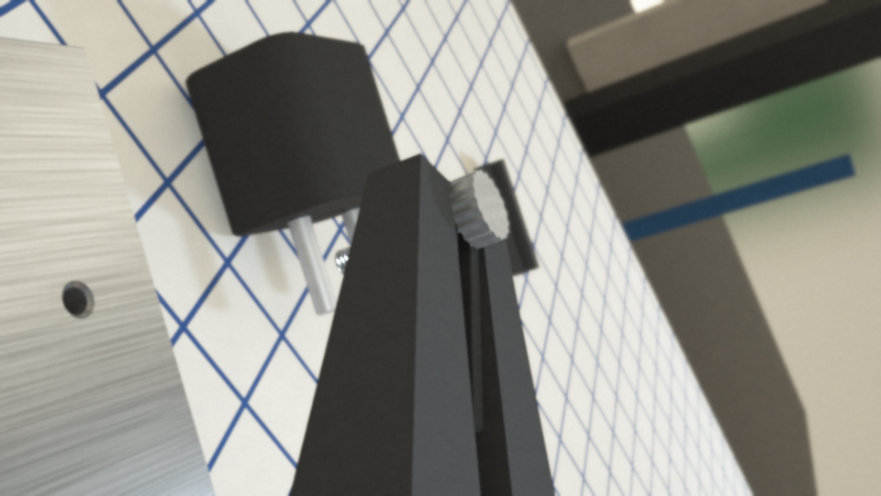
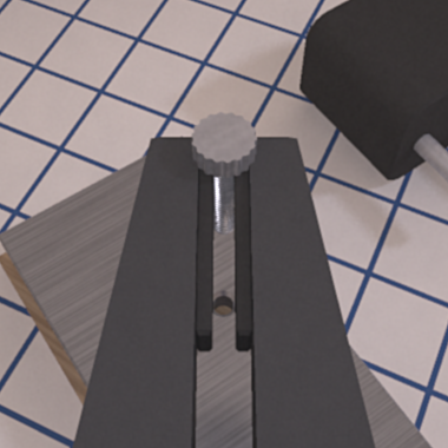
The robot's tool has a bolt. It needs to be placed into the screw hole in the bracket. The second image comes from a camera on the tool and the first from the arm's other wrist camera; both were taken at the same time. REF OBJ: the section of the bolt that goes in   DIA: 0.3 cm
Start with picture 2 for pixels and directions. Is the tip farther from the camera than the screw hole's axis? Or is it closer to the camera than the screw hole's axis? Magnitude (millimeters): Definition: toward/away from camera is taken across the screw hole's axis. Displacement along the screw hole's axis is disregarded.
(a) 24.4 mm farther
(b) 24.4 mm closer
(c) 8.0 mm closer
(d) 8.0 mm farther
c
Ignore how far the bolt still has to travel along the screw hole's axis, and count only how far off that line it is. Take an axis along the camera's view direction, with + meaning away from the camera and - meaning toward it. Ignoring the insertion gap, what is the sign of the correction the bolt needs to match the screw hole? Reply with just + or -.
+
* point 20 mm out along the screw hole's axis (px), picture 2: (223, 252)
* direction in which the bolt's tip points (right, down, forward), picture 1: [-0.86, 0.33, 0.40]
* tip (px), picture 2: (223, 225)
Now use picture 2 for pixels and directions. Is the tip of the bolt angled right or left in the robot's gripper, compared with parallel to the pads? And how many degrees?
left, 0.2°
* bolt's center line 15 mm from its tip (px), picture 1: (466, 214)
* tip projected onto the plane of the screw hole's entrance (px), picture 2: (223, 345)
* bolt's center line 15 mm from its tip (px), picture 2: (224, 152)
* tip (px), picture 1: (342, 263)
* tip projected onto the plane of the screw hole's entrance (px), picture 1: (65, 355)
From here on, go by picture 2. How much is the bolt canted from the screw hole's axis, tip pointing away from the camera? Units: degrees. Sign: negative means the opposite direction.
-3.8
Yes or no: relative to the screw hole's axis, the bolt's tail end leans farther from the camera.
yes
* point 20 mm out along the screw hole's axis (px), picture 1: (190, 257)
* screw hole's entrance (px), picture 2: (223, 303)
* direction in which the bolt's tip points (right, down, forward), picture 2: [0.00, 0.59, 0.81]
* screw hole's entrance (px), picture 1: (78, 299)
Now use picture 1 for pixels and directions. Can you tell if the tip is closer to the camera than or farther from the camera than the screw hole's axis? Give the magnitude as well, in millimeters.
closer, 5.0 mm
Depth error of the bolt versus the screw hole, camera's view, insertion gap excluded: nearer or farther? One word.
nearer
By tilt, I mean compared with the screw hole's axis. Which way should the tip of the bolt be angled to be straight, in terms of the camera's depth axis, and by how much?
Away from the camera, 2.5°
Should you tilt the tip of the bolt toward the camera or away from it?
away
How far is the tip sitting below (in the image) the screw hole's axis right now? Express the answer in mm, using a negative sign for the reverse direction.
6.2
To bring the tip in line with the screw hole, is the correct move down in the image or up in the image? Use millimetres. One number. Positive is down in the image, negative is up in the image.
-6.2
